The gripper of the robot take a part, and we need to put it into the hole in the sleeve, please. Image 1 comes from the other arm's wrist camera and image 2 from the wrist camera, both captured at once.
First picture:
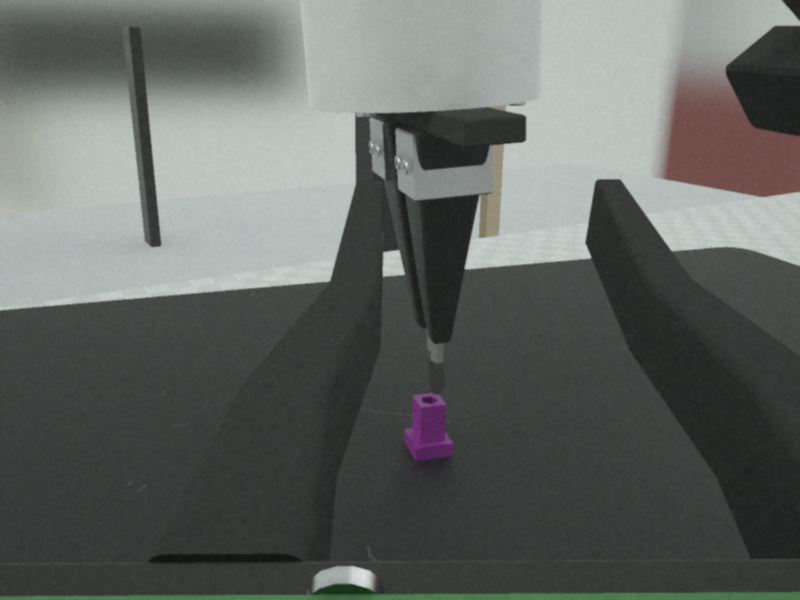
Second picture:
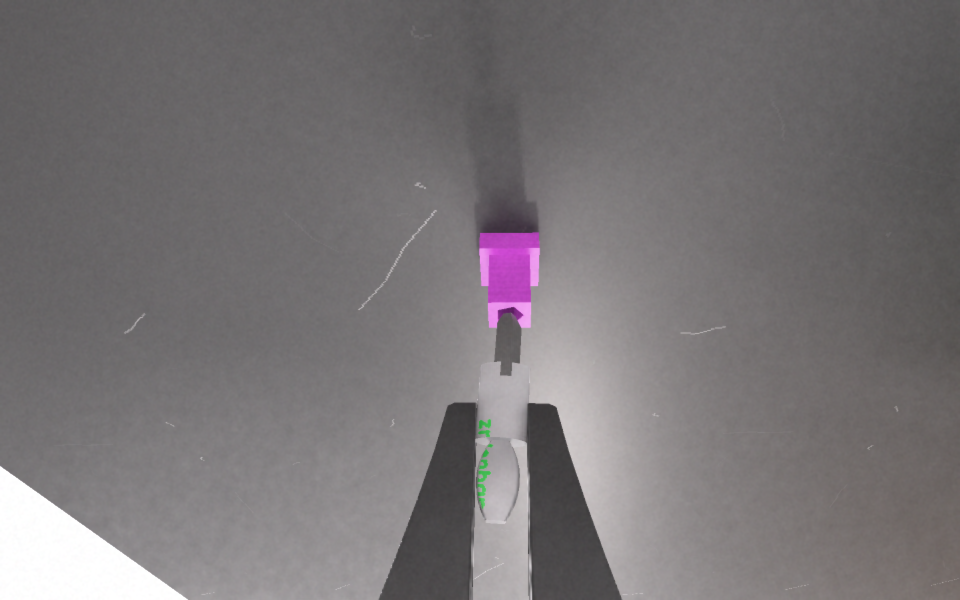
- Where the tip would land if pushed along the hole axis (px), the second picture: [508, 308]
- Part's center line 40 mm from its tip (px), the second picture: [496, 509]
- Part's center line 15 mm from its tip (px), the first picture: [435, 349]
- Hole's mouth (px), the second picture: [509, 315]
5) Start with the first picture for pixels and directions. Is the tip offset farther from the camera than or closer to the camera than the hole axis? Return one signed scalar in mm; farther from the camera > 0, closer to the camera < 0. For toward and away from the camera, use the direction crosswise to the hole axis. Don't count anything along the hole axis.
+0.9
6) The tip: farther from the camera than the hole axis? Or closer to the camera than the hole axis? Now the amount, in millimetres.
Farther, 0.9 mm
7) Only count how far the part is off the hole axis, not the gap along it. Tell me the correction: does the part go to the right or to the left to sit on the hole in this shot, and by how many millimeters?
To the left, 2.3 millimeters
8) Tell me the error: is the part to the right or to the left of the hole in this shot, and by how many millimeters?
To the right, 2.3 millimeters
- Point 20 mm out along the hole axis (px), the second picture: [509, 399]
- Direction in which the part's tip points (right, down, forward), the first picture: [0.04, 0.96, 0.28]
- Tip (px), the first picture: [436, 393]
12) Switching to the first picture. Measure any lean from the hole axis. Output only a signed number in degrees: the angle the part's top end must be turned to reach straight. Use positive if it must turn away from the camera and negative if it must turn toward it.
-2
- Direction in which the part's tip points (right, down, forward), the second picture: [0.08, -0.80, 0.59]
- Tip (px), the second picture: [508, 316]
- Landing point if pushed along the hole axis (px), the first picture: [436, 399]
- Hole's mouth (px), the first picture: [429, 400]
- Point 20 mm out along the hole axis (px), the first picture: [430, 342]
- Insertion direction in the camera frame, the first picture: [-0.01, 0.95, 0.32]
